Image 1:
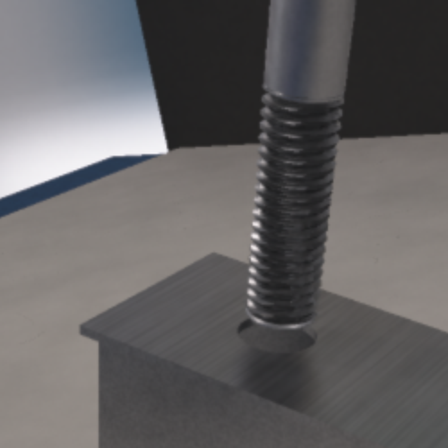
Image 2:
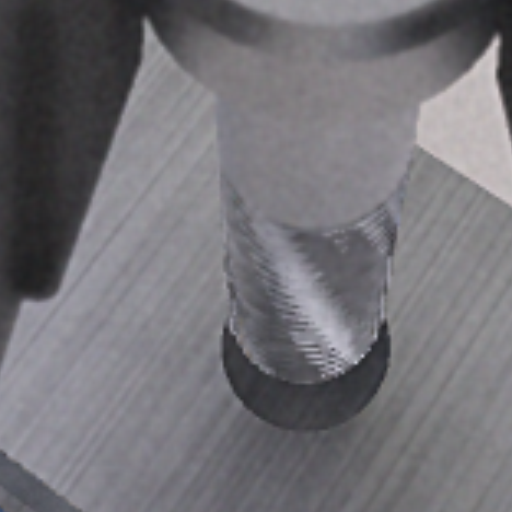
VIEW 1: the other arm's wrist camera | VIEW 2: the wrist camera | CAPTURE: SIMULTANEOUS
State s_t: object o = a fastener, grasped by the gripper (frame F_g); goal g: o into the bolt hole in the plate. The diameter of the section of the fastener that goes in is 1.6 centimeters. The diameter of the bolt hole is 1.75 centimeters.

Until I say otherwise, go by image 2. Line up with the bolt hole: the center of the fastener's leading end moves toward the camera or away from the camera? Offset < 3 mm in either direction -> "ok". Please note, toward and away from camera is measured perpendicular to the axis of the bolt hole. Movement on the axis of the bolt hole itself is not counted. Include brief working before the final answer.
Image 2: tip at x=305, y=307, bolt hole at x=306, y=344
Image 1: tip at x=280, y=314, bolt hole at x=277, y=333
Let g be the gap along the axis, d the offset away from image 2's camera, and s the offset to the right in image 2
s ≈ -0.4 mm
In image 2 it looks 3.6 mm out along the axis: 0.25 g + 0.97 d = 3.6
In image 1 it looks 4.1 mm out along the axis: 0.88 g - 0.47 d = 4.1
Solving: g = 5.8 mm, d = 2.2 mm
Final answer: ok

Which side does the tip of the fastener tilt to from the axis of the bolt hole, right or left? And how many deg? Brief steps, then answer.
Tip at x=305, y=307
50 mm back along its center line: x=315, y=125
If it were straight, that would be at x=322, y=127
The difference has a component of 6.2 px left
At about 12.81 px/mm, that's 6.2 / 12.81 = 0.5 mm
Its tail end leans asin(0.5 / 50) = 1° that way, so its tip points right
Final answer: 1° right

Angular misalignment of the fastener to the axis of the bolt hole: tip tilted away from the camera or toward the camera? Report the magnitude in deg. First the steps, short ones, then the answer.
Tip at x=305, y=307
50 mm back along its center line: x=315, y=125
If it were straight, that would be at x=322, y=127
The difference has a component of 1.2 px away from the camera
At about 12.12 px/mm, that's 1.2 / 12.12 = 0.1 mm
Its tail end leans asin(0.1 / 50) = 0° that way
Final answer: 0°

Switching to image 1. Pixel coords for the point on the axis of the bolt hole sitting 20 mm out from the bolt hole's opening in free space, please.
x=284, y=248

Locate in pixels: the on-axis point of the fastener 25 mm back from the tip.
x=292, y=204

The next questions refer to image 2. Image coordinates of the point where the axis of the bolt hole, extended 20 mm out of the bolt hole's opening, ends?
x=311, y=288

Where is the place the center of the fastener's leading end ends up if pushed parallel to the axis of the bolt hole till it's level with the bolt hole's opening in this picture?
x=304, y=323

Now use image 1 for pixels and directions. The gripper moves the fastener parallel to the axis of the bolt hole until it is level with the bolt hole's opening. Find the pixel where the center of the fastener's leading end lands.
x=278, y=338
